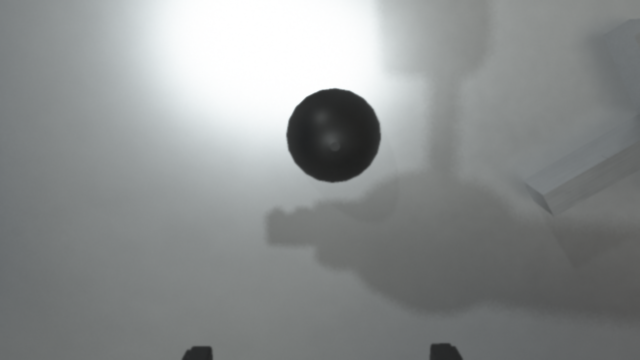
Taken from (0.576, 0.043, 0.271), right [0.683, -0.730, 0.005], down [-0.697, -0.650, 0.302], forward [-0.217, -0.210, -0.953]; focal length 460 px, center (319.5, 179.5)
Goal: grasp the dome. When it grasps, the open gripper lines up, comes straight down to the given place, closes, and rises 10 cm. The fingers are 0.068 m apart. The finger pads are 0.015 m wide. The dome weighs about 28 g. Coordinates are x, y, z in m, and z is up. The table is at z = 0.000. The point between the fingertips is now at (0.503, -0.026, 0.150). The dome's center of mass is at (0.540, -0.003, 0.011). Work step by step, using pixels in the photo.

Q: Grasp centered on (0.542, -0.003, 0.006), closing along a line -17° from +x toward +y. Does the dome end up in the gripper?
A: Open fingertips: (285, 163) and (386, 107)
Their height above the table: 0.006 m
Way in: clear.
The fingers overlap it by 0.023 m from their tips.
Width at the pads: 0.054 m
Once gripped, the pads press on it about 15° from head-on.
Weight: about 28 g
Center of mass: (334, 139), 0.000 m horizontally from the middle of where it's gripped
The pads can hold that.
Answer: Yes
